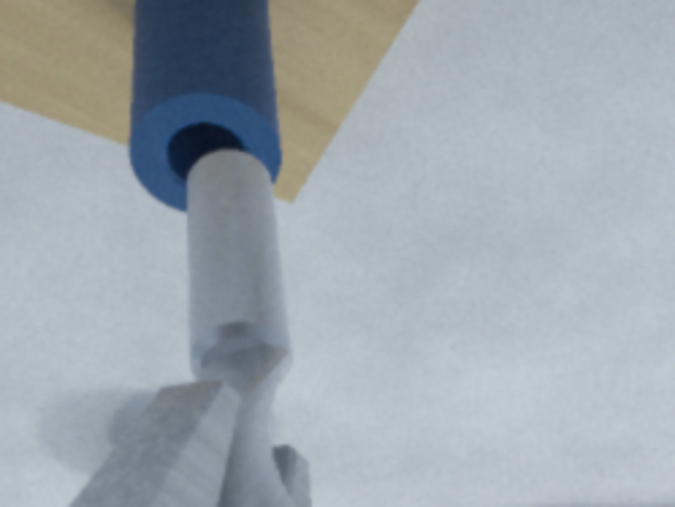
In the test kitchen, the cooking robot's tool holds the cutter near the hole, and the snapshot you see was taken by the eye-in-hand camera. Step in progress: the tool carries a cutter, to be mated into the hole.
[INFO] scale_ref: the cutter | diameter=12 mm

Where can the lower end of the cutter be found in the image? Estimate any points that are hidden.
(229,183)
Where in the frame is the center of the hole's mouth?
(206,158)
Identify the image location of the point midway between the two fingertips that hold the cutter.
(240,422)
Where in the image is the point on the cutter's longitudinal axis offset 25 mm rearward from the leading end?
(237,296)
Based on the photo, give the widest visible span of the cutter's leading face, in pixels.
68 px
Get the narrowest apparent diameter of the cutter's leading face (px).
58 px
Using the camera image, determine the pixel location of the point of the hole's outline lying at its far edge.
(207,189)
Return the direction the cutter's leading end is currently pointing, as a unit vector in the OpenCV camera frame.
[-0.13, -0.75, 0.65]
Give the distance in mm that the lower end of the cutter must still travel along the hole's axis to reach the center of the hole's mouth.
14 mm
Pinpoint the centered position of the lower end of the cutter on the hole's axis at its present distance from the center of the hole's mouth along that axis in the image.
(207,220)
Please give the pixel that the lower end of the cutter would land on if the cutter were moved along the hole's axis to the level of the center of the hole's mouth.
(226,121)
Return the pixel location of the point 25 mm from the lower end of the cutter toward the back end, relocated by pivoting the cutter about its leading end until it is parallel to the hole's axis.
(235,316)
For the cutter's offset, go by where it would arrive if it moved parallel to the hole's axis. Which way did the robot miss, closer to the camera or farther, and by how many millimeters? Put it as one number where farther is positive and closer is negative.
-7 mm
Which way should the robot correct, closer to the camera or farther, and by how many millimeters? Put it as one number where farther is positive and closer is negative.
+7 mm
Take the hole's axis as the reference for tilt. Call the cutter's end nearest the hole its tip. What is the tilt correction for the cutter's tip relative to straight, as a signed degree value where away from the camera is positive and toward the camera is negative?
-8.1°
